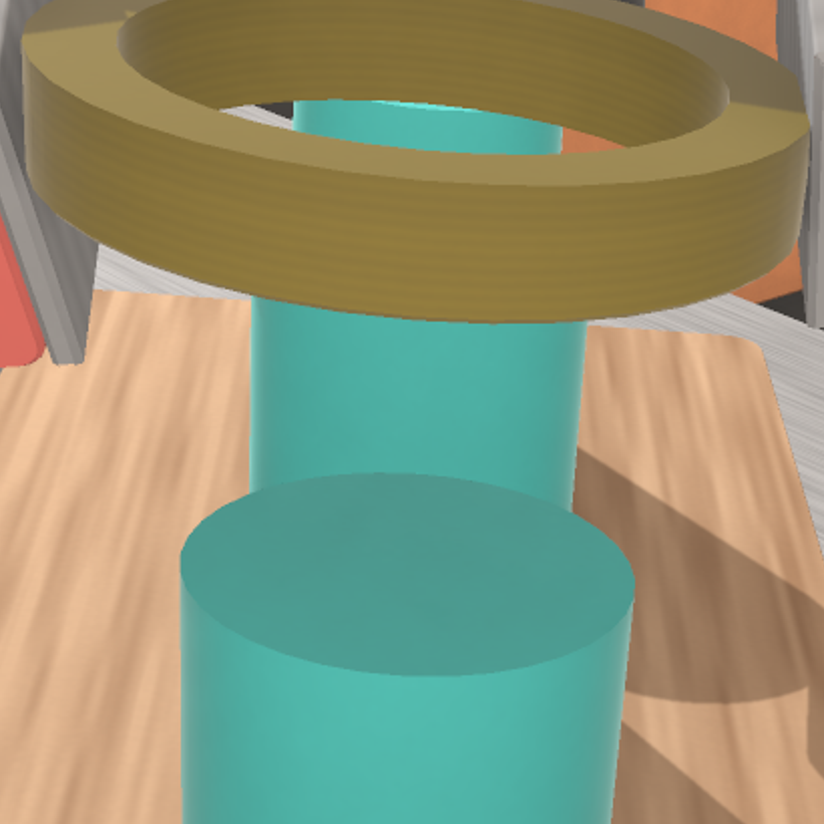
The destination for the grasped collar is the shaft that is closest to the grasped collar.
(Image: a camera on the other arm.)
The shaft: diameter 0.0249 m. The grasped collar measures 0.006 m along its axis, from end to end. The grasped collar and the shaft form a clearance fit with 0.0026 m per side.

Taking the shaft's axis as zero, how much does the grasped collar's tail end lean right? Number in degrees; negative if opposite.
0
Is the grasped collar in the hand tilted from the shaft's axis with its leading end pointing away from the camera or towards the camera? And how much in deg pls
0°
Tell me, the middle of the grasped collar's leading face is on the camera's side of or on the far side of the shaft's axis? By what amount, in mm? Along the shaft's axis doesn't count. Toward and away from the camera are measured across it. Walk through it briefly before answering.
Leading end at [422, 186], shaft at [410, 566]
Gap along the axis ≈ 21.0 mm
Pushed straight on, it lands at [404, 557]
Its miss has a component of 8.9 px away from the camera
Scale that way ≈ 8.04 px/mm
Offset = 8.9 / 8.04 = 1.1 mm
Answer: 1.1 mm to the far side
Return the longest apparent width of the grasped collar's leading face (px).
774
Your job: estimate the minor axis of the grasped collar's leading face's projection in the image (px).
238
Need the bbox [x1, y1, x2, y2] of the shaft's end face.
[179, 472, 634, 676]
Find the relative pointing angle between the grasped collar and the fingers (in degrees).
65
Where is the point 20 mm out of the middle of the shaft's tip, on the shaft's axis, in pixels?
[427, 213]
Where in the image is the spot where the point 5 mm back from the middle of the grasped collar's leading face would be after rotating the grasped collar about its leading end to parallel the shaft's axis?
[426, 88]
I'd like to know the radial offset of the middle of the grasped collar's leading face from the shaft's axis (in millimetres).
1.2
